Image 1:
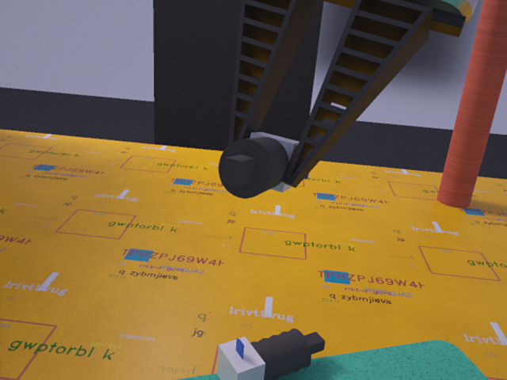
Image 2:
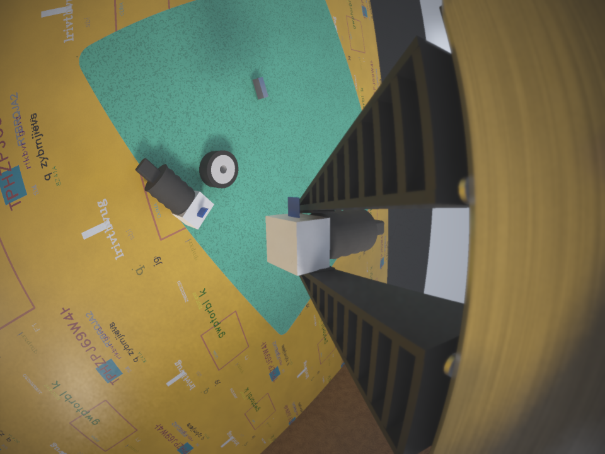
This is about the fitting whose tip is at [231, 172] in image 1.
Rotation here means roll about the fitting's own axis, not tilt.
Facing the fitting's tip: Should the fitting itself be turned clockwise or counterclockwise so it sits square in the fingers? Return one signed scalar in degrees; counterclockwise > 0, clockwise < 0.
-6
